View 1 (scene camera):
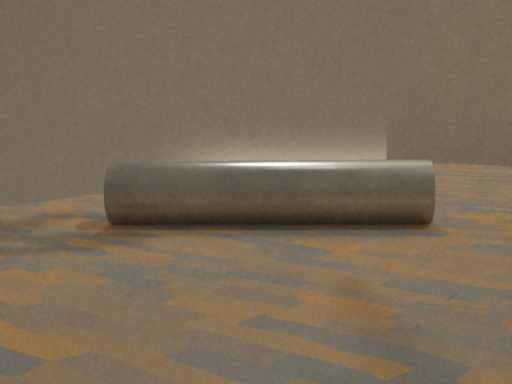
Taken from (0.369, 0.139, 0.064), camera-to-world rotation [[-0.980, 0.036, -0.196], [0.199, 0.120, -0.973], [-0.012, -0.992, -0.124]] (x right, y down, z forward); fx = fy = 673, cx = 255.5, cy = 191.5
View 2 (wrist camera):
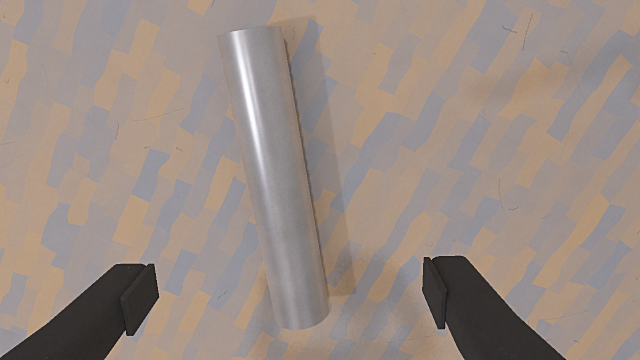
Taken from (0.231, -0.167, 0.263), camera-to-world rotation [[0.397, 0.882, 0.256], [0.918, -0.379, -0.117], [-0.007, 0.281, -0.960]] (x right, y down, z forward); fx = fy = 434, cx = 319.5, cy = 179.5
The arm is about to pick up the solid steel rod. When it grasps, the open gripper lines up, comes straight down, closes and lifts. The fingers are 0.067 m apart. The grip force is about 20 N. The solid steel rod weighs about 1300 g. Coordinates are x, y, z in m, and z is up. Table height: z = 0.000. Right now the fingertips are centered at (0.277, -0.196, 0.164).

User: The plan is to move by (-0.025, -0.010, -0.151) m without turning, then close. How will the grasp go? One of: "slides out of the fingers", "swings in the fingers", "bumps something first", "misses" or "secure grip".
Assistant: swings in the fingers
